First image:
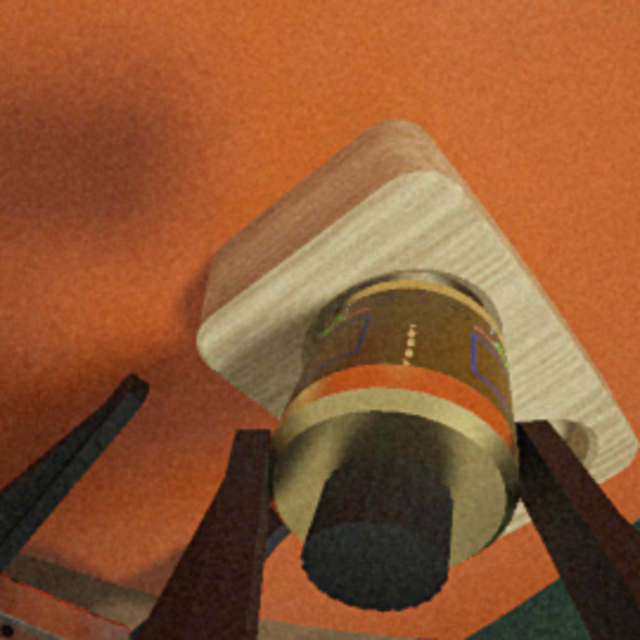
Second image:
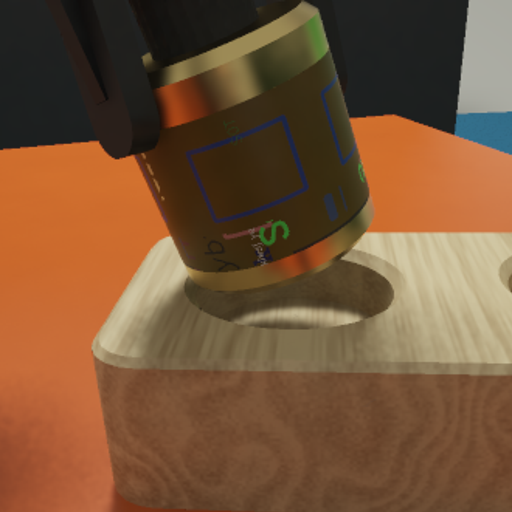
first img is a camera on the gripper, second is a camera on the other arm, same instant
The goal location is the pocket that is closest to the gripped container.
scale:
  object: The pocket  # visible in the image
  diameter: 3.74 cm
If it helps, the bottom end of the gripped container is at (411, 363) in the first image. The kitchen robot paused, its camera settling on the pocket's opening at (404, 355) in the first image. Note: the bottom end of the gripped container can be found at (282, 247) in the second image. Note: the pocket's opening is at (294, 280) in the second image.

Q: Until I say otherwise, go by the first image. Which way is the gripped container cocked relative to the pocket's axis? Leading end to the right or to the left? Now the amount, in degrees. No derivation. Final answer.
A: 12° right
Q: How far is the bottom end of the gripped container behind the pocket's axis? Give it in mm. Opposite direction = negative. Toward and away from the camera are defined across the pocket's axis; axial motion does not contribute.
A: -3
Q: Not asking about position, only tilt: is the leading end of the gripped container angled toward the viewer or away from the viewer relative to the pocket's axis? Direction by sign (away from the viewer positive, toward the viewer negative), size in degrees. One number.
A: 14
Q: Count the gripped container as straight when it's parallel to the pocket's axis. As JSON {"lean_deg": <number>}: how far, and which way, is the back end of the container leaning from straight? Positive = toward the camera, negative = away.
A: {"lean_deg": 14}
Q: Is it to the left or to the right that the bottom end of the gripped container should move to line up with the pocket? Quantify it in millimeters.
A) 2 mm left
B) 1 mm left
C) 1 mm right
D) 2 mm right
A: B
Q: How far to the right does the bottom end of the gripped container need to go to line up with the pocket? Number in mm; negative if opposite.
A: -1
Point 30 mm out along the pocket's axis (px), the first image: (431, 474)
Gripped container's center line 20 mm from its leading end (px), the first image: (401, 426)
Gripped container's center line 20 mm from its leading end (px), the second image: (245, 145)
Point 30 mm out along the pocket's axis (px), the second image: (293, 113)
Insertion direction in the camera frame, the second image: [0.02, 0.87, 0.49]
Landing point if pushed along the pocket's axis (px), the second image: (283, 275)
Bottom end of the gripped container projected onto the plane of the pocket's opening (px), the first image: (406, 343)
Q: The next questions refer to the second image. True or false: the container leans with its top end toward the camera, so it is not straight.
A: True
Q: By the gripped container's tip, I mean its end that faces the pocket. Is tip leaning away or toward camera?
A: away
